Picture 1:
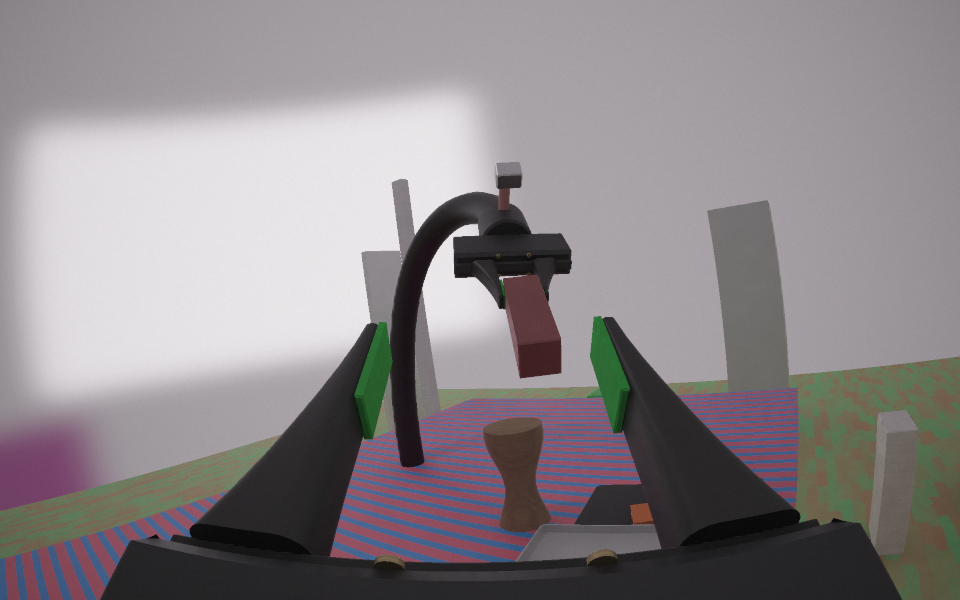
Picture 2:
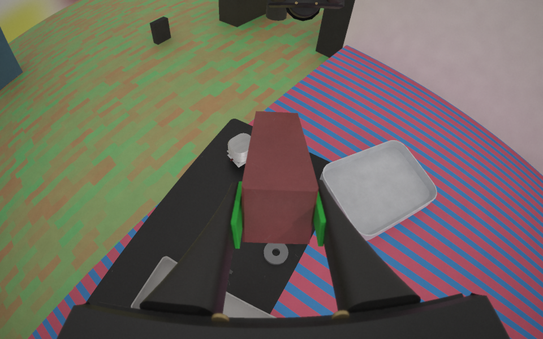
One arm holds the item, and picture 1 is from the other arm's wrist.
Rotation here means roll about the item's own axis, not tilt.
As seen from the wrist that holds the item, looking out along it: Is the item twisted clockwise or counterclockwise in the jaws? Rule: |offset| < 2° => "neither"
Clockwise

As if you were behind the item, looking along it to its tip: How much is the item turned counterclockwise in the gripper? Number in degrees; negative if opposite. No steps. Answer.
-4

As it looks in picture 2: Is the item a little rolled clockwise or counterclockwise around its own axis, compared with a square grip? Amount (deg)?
4° clockwise

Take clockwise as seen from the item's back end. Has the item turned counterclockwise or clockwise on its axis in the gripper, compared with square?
Clockwise
